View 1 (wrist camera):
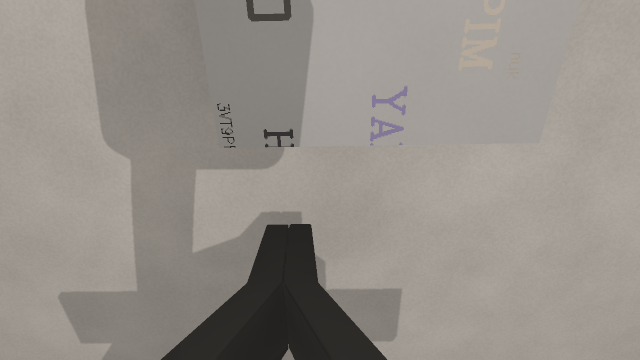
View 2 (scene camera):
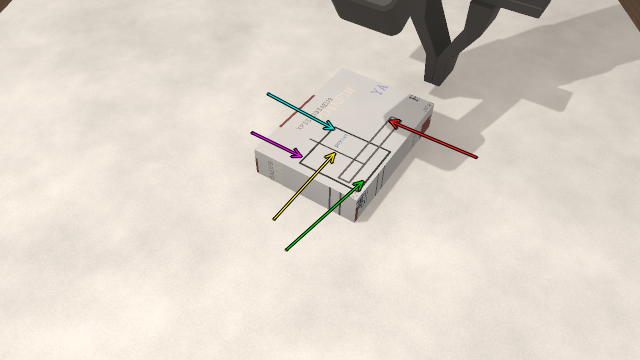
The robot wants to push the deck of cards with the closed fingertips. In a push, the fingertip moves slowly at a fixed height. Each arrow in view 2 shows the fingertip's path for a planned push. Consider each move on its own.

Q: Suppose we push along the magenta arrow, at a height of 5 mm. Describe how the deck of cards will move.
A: It slides, and turns counterclockwise by about 15° (seen from above).

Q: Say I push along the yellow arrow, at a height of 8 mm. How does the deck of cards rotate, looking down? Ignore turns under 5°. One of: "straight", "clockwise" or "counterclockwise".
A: straight

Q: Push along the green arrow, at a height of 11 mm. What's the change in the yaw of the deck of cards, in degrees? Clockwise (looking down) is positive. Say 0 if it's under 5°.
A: -16

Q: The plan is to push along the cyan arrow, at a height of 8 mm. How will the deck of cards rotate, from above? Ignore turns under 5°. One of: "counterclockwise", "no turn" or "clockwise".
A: no turn
